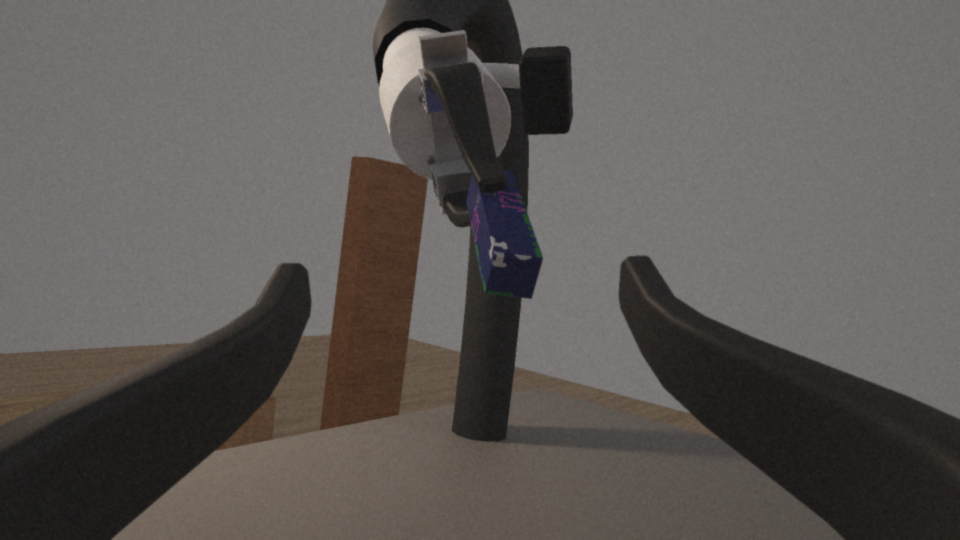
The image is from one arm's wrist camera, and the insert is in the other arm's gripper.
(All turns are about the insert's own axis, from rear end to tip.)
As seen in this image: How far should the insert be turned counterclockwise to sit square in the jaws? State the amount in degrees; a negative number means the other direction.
16.5
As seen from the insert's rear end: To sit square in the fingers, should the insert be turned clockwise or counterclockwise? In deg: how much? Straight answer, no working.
Clockwise, 16.5 degrees
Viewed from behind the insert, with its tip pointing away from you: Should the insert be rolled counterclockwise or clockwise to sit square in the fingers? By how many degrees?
Clockwise, 16.5 degrees
